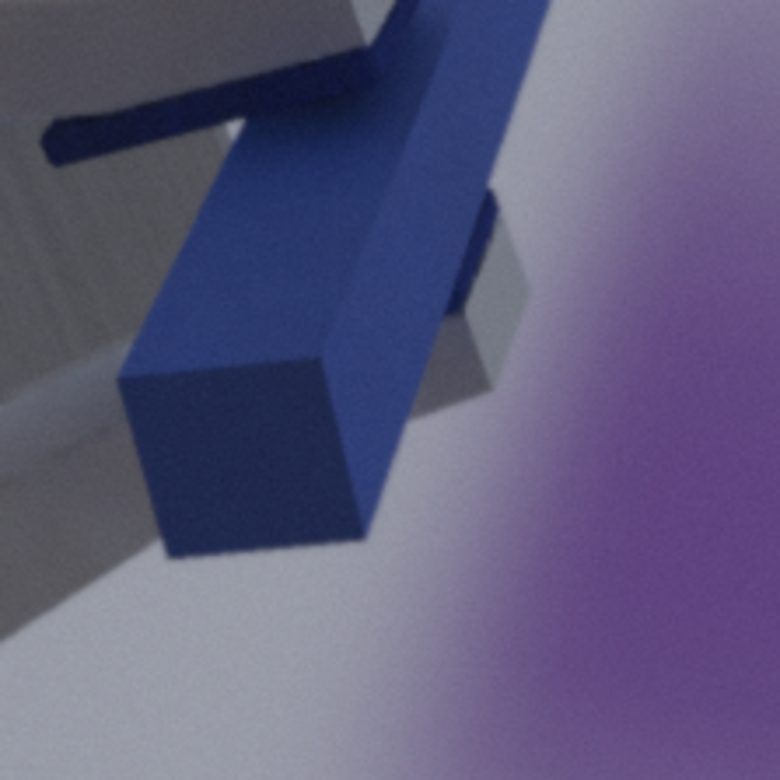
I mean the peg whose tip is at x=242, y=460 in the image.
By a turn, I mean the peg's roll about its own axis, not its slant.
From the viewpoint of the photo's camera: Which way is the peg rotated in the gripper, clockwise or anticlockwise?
clockwise

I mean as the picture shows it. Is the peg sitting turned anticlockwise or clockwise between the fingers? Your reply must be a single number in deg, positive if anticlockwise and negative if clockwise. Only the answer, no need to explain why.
-8

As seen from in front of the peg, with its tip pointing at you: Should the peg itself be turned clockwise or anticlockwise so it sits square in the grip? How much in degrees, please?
anticlockwise, 8°

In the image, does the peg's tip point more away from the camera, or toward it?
toward
